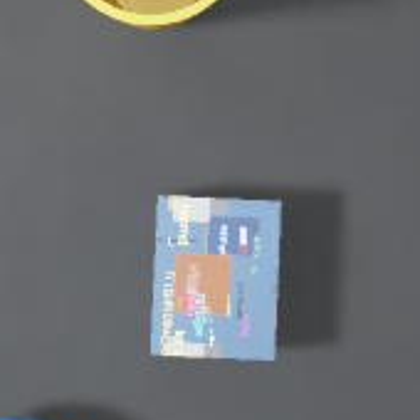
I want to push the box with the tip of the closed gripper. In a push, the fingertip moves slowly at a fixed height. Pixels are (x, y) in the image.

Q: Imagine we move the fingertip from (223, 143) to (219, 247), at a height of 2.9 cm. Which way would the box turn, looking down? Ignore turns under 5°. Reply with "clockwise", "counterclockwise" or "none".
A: none
